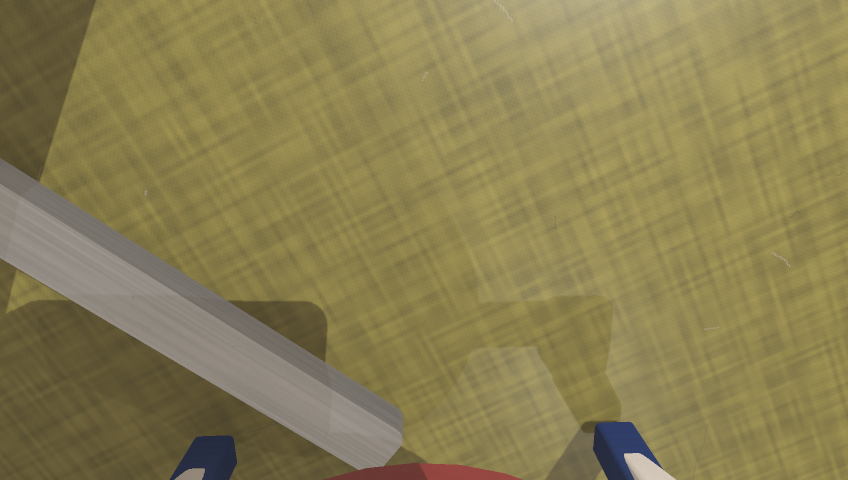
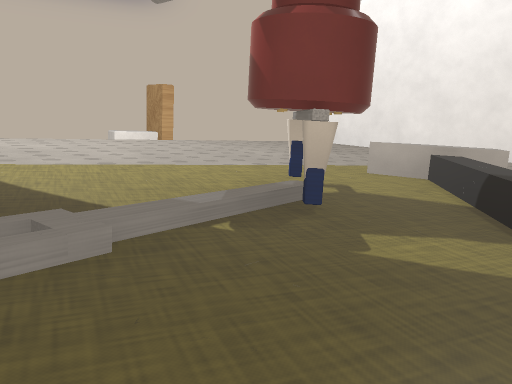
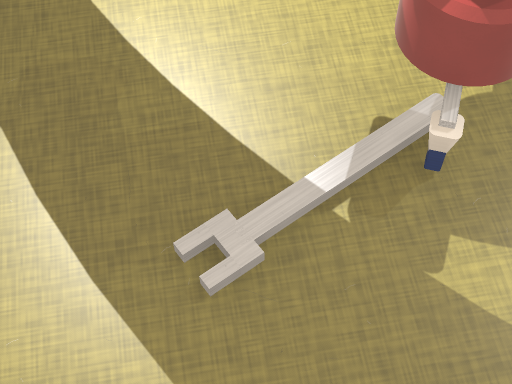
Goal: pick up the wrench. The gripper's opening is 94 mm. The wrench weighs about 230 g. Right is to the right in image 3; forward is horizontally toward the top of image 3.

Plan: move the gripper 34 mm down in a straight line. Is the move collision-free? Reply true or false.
false
